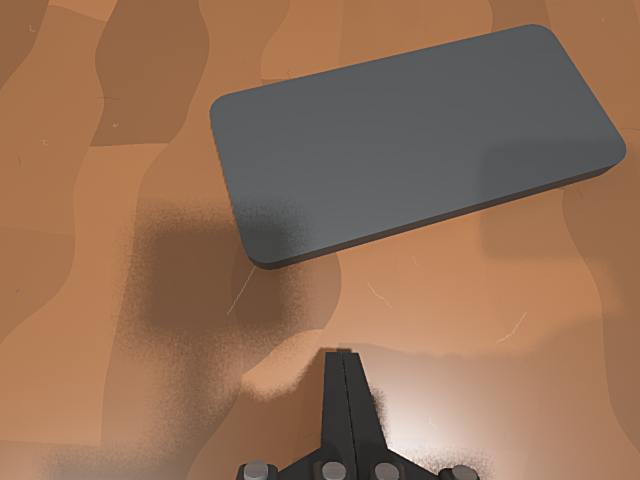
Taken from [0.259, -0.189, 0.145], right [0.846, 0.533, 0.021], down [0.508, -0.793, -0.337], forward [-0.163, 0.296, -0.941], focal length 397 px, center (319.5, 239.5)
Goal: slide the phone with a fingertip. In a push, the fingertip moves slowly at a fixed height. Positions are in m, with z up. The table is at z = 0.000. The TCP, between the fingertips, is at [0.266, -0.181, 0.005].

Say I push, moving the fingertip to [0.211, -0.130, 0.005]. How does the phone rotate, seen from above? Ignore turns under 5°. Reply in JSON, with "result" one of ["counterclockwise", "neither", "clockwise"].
{"result": "clockwise"}

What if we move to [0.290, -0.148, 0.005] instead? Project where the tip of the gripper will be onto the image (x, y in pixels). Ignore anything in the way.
[449, 326]

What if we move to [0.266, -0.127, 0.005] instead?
[415, 243]
